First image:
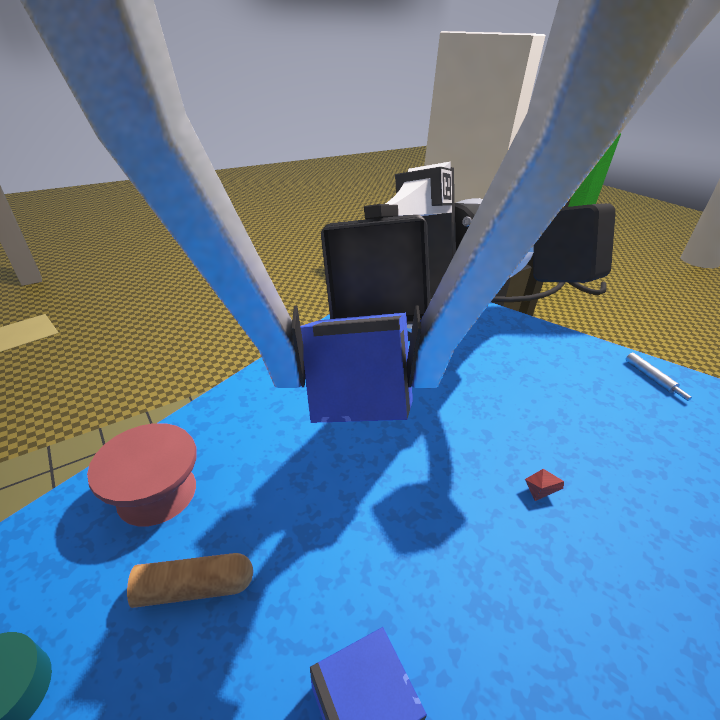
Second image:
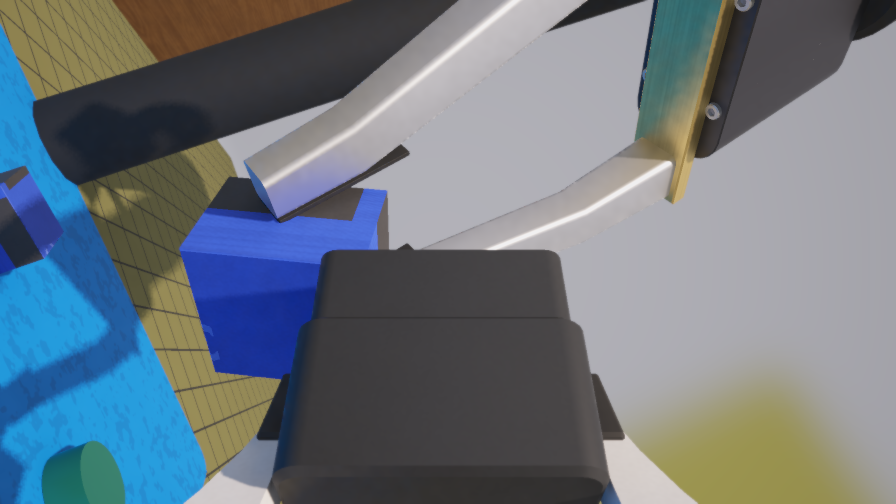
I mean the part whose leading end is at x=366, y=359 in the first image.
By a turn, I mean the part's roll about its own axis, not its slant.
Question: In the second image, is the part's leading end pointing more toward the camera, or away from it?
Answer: Toward

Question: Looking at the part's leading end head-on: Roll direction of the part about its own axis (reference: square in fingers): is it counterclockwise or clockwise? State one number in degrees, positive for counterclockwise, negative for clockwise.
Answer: -5.7

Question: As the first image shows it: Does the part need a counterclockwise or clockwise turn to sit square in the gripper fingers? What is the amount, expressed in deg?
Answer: 5.7° clockwise

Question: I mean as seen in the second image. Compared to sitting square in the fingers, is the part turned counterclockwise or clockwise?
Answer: Clockwise

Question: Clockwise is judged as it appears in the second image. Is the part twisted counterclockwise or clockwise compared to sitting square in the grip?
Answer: Clockwise

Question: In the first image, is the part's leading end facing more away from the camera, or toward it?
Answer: Away
